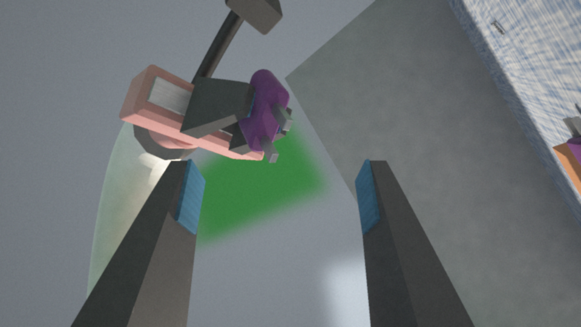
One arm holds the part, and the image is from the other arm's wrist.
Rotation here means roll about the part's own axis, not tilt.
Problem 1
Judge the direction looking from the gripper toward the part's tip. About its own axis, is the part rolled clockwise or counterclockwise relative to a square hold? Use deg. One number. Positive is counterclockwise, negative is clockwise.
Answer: -19.1
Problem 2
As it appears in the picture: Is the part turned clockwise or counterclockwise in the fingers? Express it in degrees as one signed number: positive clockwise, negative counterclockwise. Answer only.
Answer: -19.1
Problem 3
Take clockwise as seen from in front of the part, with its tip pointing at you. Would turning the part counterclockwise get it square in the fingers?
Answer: No
